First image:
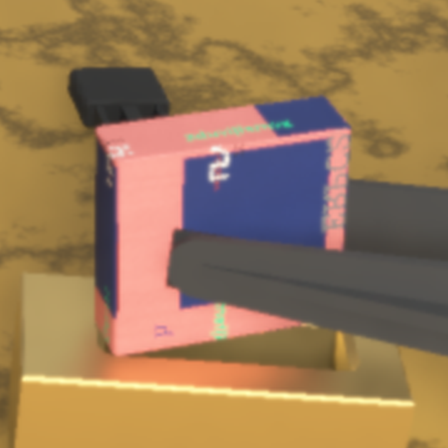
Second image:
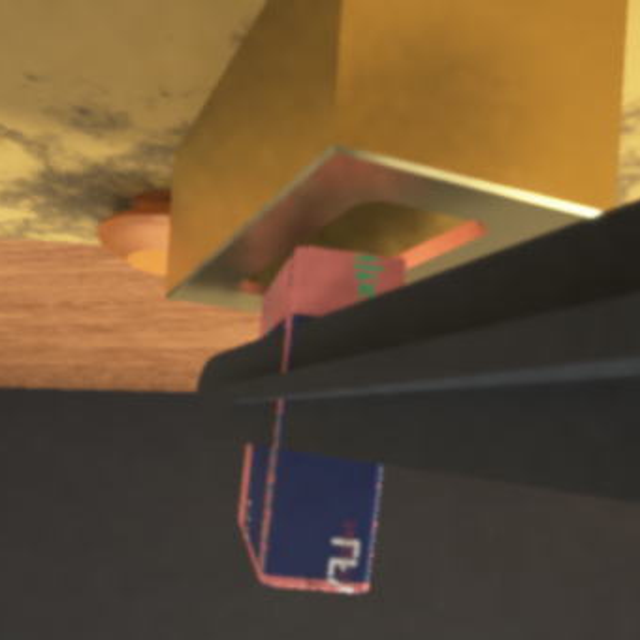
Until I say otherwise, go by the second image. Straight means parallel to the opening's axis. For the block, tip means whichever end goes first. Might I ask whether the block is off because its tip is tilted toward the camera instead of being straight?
Yes

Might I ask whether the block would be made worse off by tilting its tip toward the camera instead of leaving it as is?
Yes

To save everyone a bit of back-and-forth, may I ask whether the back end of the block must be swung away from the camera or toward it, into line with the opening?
Toward

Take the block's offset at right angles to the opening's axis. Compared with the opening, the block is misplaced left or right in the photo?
Left

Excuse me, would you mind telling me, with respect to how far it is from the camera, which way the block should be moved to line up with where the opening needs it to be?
Nearer the camera

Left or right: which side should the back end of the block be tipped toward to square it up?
Right
